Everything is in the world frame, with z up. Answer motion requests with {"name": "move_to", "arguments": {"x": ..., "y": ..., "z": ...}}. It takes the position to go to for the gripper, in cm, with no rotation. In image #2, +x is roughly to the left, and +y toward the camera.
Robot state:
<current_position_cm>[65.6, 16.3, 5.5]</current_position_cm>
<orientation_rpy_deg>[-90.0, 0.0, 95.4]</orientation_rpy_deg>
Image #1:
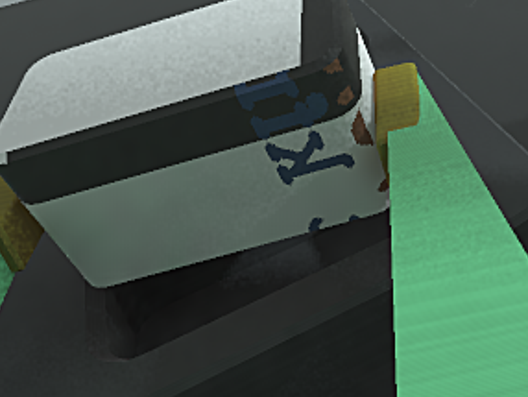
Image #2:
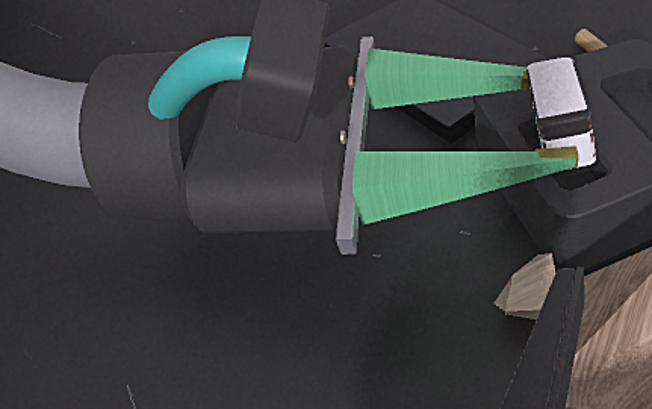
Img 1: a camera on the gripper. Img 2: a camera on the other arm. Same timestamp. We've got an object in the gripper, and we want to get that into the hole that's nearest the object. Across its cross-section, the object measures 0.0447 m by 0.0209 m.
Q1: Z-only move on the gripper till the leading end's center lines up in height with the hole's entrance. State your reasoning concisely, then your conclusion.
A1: Now at [65.6, 16.3, 5.5]
Move by [0.0, 0.0, -0.5]
x: 65.6 + 0.0 = 65.6
y: 16.3 + 0.0 = 16.3
z: 5.5 - 0.5 = 5.0
Answer: {"name": "move_to", "arguments": {"x": 65.6, "y": 16.3, "z": 5.0}}
